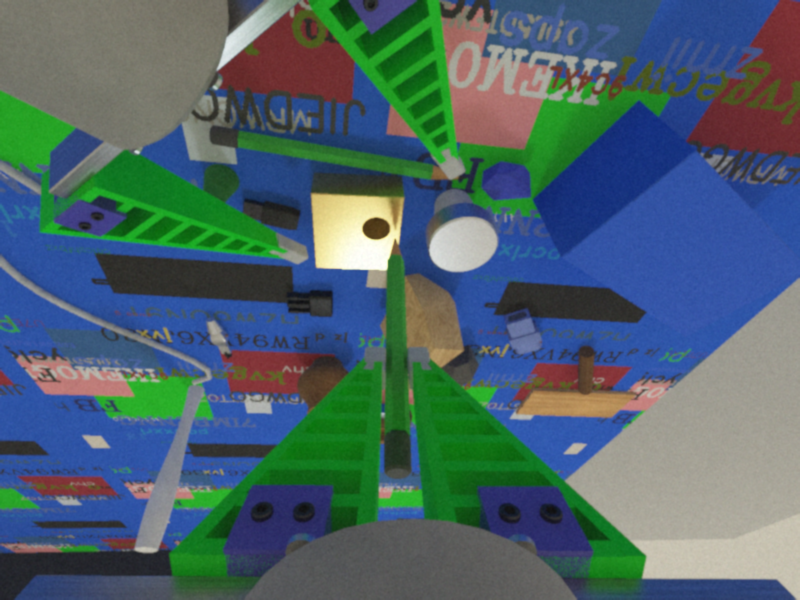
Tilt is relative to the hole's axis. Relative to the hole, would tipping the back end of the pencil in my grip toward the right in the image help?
Yes

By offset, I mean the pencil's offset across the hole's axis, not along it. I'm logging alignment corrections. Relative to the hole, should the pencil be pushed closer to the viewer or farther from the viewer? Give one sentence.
It should be pushed closer to the viewer.

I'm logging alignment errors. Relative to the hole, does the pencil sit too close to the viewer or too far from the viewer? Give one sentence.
It sits too far from the viewer.

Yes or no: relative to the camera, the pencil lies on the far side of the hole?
Yes

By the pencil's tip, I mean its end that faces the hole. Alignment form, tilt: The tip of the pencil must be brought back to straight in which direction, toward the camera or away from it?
The tip must be brought back 5° toward the camera.

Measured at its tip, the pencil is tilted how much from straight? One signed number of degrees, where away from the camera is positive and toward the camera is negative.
+5°

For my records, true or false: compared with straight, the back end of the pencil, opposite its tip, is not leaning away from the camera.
True

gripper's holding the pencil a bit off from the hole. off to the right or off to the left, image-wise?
to the right

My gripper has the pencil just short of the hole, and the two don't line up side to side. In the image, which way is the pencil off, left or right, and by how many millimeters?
Right, 11.5 mm
